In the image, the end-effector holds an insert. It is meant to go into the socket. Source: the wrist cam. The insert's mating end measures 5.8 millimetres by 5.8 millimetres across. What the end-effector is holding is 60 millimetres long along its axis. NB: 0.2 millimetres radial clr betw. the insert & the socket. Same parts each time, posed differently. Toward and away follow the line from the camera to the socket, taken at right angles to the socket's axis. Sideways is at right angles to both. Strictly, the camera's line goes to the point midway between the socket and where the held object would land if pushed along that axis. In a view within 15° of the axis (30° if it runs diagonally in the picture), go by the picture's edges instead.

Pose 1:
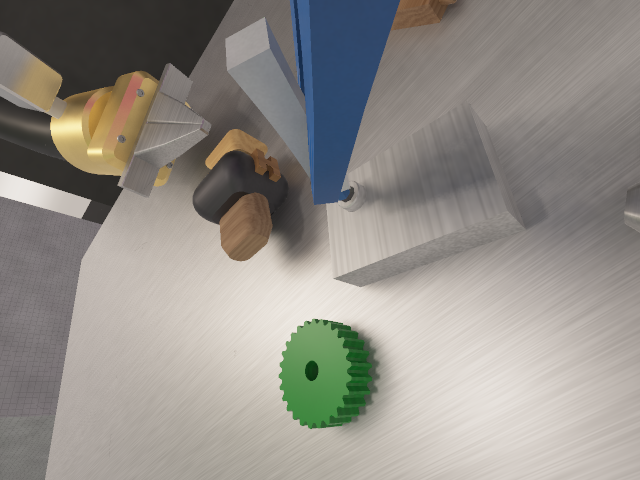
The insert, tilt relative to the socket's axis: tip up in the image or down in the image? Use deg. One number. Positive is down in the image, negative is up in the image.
16
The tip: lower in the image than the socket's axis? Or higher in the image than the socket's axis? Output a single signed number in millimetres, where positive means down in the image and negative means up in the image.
0.8
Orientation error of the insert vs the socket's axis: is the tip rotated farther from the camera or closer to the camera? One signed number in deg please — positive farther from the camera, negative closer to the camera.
15
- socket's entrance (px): (347, 193)

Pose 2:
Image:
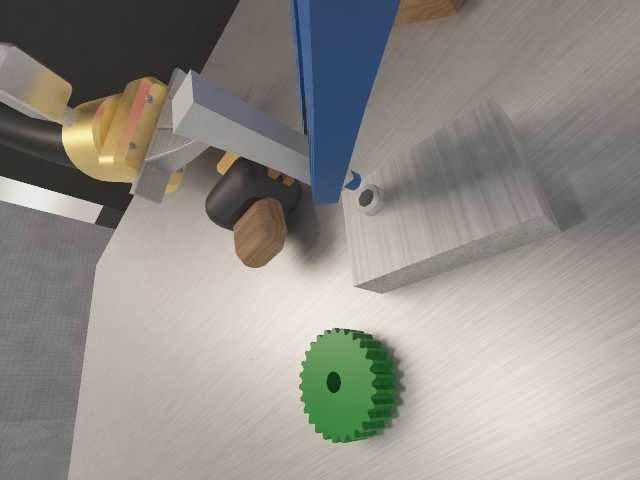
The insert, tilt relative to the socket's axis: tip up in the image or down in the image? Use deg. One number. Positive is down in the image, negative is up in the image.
-3
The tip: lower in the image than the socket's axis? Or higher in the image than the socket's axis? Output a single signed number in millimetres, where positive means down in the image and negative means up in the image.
-2.8
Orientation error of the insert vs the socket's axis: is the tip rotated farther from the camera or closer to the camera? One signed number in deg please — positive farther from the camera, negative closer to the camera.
4
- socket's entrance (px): (366, 197)

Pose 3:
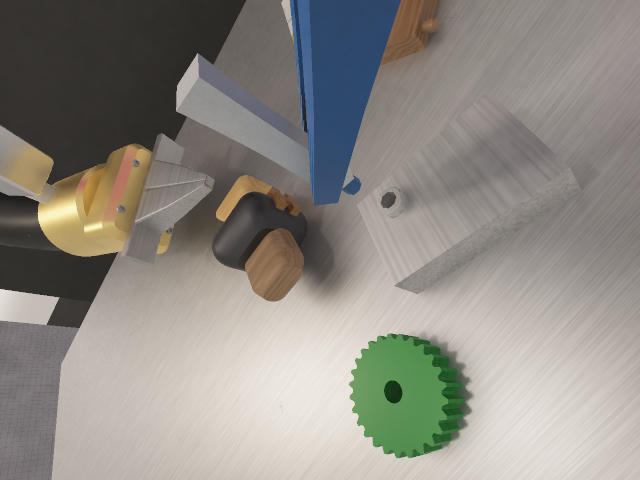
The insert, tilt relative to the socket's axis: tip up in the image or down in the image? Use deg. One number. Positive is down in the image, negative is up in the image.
1
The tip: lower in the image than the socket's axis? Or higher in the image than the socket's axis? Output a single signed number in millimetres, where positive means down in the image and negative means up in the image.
2.4
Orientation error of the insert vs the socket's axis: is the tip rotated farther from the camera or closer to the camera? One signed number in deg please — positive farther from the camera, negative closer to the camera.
0
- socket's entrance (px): (388, 200)

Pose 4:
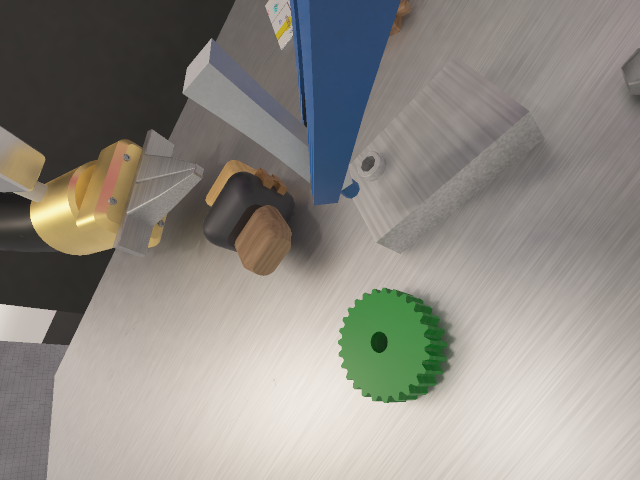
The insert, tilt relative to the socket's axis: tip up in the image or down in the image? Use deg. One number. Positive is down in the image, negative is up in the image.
6
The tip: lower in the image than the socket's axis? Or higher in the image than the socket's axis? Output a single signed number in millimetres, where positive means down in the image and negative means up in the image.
11.0
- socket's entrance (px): (367, 163)

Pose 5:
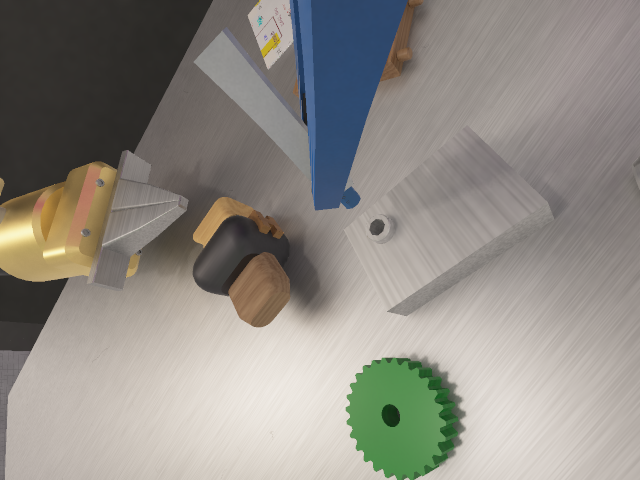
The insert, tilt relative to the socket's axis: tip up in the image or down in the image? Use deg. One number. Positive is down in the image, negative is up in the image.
14
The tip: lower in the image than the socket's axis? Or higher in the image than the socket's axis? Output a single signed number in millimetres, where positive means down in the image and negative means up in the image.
-3.2
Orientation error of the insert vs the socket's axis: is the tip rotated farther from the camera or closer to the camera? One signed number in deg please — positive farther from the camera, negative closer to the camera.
-17
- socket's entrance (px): (376, 227)

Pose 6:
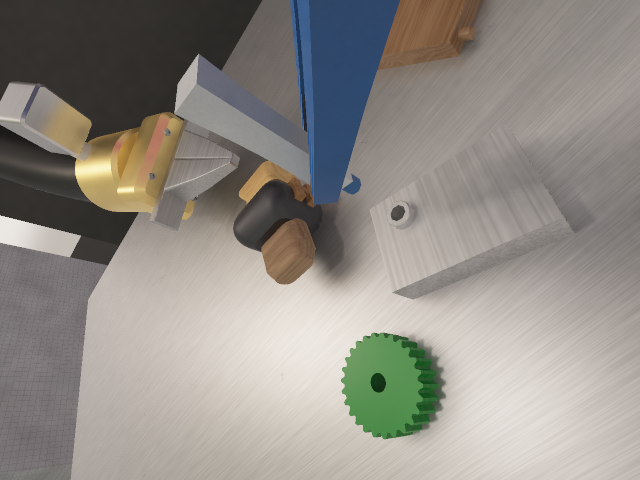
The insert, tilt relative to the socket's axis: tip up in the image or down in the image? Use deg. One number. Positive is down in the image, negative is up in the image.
0
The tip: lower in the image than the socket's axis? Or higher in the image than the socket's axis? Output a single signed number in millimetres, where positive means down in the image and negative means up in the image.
0.0
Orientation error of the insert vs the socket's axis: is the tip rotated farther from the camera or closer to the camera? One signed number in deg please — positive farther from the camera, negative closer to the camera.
0
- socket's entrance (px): (397, 213)

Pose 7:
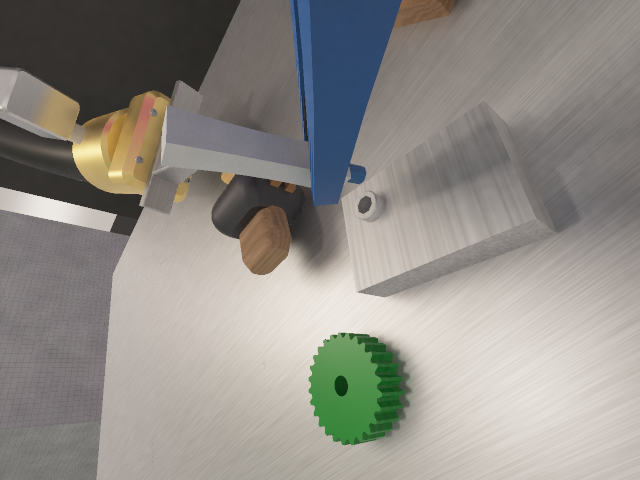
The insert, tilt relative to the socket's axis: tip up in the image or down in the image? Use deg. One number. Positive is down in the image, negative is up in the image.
-12
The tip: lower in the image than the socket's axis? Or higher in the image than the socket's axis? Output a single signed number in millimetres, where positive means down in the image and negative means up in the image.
-8.6
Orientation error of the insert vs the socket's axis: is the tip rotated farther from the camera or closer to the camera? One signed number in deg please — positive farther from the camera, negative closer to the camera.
-5
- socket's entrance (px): (364, 204)

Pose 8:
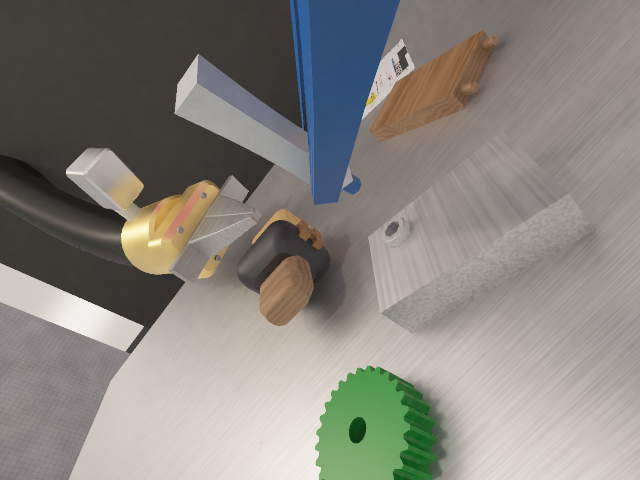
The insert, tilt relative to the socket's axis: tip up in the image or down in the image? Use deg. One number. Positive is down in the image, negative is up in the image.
-6
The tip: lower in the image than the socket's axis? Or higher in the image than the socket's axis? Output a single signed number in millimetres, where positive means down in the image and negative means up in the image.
-3.0
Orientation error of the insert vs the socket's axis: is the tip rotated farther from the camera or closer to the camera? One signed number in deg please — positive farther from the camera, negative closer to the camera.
19
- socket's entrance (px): (391, 228)
